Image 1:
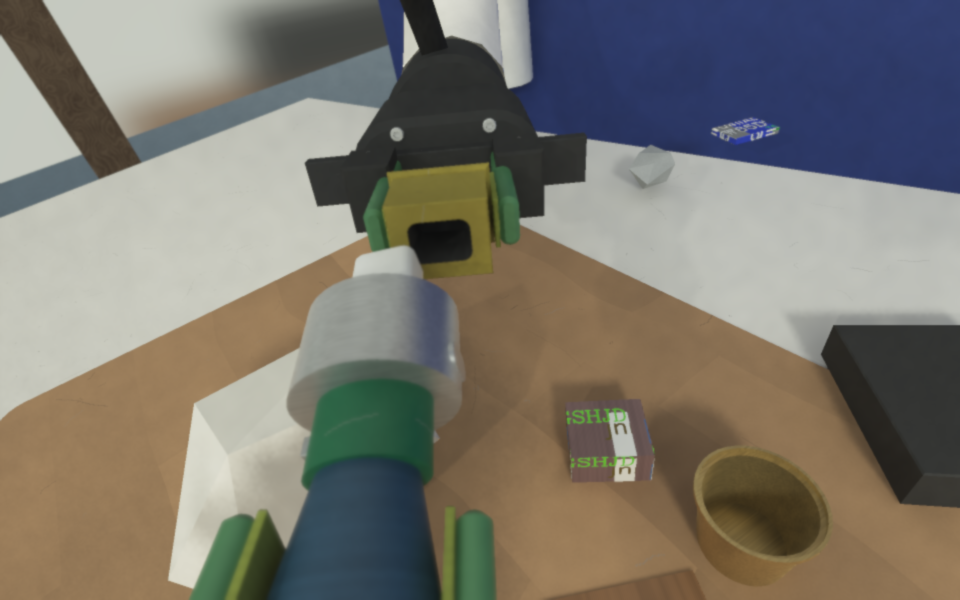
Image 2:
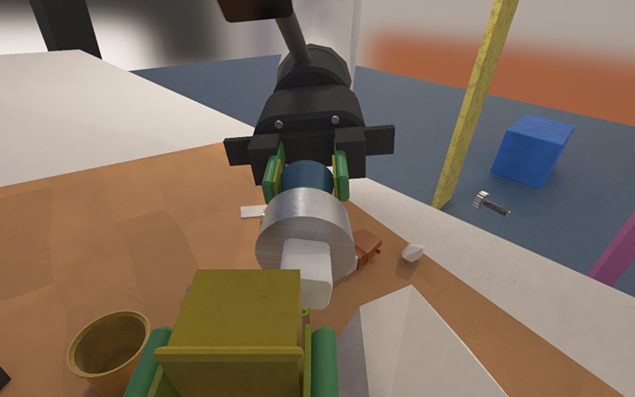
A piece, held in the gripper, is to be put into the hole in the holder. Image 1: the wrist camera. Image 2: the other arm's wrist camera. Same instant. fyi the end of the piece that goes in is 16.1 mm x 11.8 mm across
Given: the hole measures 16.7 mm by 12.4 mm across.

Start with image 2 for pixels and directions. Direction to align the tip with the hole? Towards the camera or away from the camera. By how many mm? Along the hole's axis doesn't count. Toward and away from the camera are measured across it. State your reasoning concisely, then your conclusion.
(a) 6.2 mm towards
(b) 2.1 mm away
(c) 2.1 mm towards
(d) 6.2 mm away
Image 2: tip at (304, 294), hole at (254, 294)
Image 1: tip at (389, 265), hole at (440, 242)
Let g be the gap along the axis, d the offset away from image 2's camera, and s the offset to the right in image 2
s ≈ 14.4 mm
In image 2 it looks 2.0 mm out along the axis: 0.82 g - 0.56 d + 0.05 s = 2.0
In image 1 it looks 7.5 mm out along the axis: 0.46 g + 0.84 d + 0.3 s = 7.5
Solving: g = 3.0 mm, d = 2.1 mm
Answer: c
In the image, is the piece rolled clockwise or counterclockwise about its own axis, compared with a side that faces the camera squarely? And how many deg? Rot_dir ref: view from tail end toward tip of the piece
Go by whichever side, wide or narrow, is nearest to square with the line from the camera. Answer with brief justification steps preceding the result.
Across its tip, its midline runs from (278, 291) to (329, 296)
Square to the camera, that would run from (278, 293) to (330, 294)
So it's rolled about 6° counterclockwise
Answer: 6° counterclockwise
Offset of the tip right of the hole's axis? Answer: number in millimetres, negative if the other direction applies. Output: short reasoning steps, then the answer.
Tip at (304, 294), hole at (254, 294)
Gap along the axis ≈ 3.0 mm
Pushed straight in, it lands at (304, 302)
Its miss has a component of 50.7 px right
Scale that way ≈ 3.52 px/mm
Offset = 50.7 / 3.52 = 14.4 mm
Answer: 14.4
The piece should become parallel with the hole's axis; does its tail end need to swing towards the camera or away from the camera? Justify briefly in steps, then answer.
Tip at (304, 294)
50 mm back along its center line: (306, 212)
If it were straight, that would be at (308, 192)
The difference has a component of 18.6 px away from the camera
At about 1.82 px/mm, that's 18.6 / 1.82 = 10.2 mm
Its tail end leans asin(10.2 / 50) = 12° that way, so its tip points towards the camera
Answer: towards
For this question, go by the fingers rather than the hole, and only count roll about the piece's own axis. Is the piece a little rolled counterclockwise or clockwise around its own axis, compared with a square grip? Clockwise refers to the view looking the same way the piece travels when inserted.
counterclockwise
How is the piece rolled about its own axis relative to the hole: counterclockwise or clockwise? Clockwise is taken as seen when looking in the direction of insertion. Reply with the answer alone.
counterclockwise
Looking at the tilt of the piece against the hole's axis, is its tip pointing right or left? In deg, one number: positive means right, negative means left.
-1
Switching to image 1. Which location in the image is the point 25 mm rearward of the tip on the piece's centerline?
(382, 337)
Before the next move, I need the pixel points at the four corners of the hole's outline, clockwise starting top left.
(405, 223), (469, 218), (473, 259), (413, 265)
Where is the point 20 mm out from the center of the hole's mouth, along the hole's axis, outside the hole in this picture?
(437, 281)
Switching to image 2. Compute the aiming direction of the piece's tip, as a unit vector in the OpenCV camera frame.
[0.02, 0.44, -0.90]
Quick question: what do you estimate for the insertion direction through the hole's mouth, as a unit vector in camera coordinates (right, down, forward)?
[0.00, 0.61, -0.79]
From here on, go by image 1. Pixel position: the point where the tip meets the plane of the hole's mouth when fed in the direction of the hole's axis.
(391, 260)
